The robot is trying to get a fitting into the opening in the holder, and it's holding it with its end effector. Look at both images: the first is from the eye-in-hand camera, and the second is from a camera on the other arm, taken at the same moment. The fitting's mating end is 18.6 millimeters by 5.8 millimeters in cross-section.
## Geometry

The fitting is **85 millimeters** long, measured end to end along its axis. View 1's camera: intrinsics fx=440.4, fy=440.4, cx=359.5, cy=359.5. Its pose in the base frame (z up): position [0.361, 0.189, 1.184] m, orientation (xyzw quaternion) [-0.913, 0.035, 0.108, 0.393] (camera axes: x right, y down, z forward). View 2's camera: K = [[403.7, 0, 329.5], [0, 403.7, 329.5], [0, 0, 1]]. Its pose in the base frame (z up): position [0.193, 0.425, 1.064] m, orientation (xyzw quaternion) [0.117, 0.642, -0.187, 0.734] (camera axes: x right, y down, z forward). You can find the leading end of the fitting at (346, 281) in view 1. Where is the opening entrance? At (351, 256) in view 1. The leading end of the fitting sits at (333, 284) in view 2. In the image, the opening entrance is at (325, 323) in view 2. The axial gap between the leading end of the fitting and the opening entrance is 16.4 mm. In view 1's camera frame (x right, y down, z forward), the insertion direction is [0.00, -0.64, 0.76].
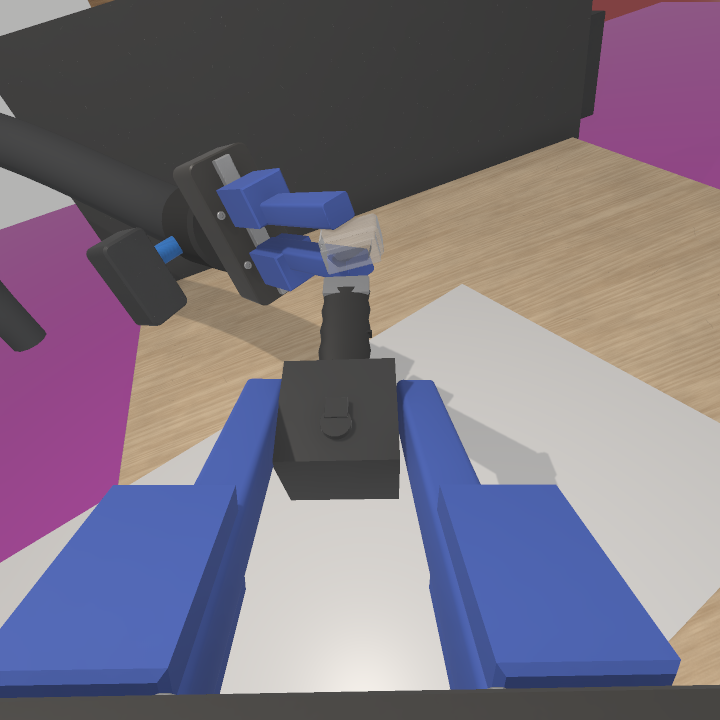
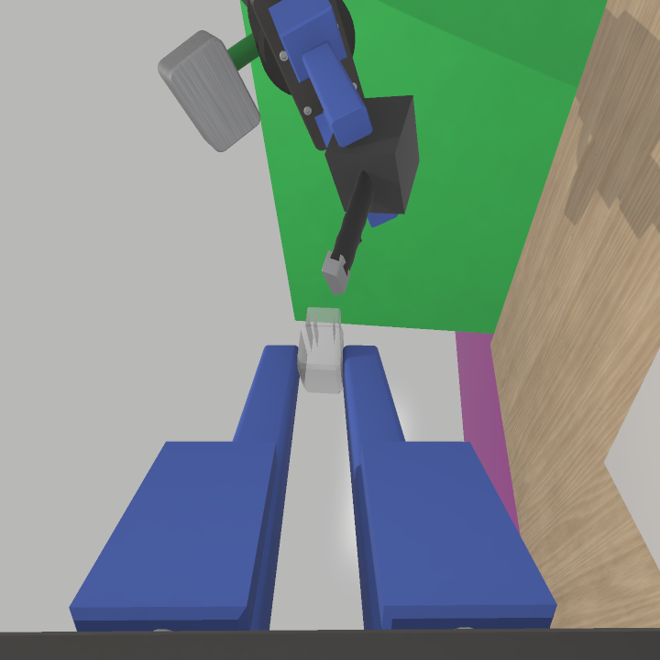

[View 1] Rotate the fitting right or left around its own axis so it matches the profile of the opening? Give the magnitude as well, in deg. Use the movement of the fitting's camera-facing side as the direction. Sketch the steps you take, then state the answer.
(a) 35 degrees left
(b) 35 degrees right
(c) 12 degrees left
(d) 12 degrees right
Across its leading end, its midline runs from (326, 282) to (367, 280)
Matched to the opening, that would run from (327, 285) to (367, 277)
So it's rolled about 12° right
Answer: c
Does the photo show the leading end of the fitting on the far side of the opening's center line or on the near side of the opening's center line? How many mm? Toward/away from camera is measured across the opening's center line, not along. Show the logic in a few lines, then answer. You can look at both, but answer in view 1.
View 1: leading end at (346, 281), opening at (351, 256)
View 2: leading end at (333, 284), opening at (325, 323)
Let g be the gap along the axis, d the offset away from view 1's camera, and s the offset to the right in view 1
s ≈ -1.4 mm
In view 1 it looks 9.8 mm out along the axis: 0.45 g + 0.89 d + 0.01 s = 9.8
In view 2 it looks 15.6 mm out along the axis: 0.89 g + 0.19 d - 0.42 s = 15.6
Solving: g = 16.3 mm, d = 2.8 mm
Answer: 2.8 mm to the far side
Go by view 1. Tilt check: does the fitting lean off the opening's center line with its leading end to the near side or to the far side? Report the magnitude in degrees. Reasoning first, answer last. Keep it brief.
If it were straight, the fitting would be seen about 30° from end-on
It's seen about 43° from end-on
Its rear end leans 43 - 30 = 13° to the far side, so its leading end points to the near side
Answer: 13 degrees to the near side
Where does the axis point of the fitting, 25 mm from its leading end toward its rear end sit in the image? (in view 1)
(345, 327)
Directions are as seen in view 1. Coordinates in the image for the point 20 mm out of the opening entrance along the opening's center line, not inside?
(350, 280)
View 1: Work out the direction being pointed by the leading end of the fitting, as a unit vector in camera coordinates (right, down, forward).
[0.01, -0.80, 0.60]
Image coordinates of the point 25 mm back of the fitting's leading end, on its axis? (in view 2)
(350, 233)
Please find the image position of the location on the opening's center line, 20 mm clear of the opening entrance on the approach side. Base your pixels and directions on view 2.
(329, 279)
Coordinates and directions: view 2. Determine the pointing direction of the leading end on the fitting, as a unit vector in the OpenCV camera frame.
[-0.29, 0.89, -0.36]
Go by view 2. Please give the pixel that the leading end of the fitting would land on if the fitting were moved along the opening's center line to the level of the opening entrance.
(330, 320)
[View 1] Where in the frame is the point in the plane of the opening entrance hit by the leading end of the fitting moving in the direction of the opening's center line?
(347, 262)
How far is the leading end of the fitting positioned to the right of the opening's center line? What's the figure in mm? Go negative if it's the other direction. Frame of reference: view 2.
1.8
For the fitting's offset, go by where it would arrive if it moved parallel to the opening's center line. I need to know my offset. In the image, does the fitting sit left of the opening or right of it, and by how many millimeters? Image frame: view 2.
Right of it, 1.8 mm
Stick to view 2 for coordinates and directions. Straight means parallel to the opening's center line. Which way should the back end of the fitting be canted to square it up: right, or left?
It should be canted left.
